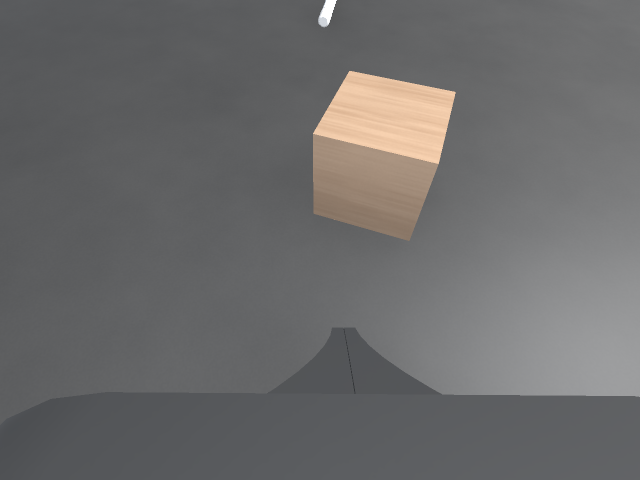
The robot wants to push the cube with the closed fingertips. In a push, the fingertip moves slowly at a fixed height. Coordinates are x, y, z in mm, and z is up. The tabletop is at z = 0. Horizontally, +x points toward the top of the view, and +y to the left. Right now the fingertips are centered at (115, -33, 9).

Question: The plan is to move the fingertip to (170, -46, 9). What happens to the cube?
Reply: It slides along with almost no turn.

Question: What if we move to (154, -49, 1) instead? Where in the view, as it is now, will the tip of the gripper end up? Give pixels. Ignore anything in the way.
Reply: (379, 248)

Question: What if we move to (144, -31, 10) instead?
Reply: (333, 256)
